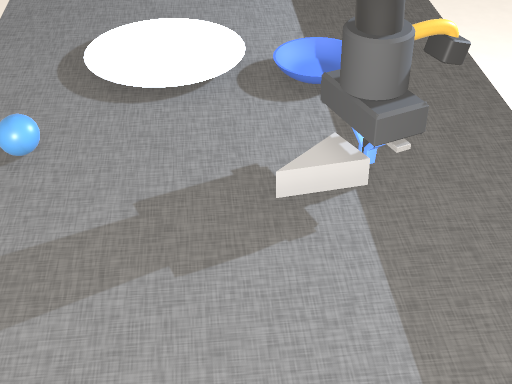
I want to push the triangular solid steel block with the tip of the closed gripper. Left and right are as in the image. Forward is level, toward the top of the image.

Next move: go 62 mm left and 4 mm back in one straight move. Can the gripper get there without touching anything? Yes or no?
No
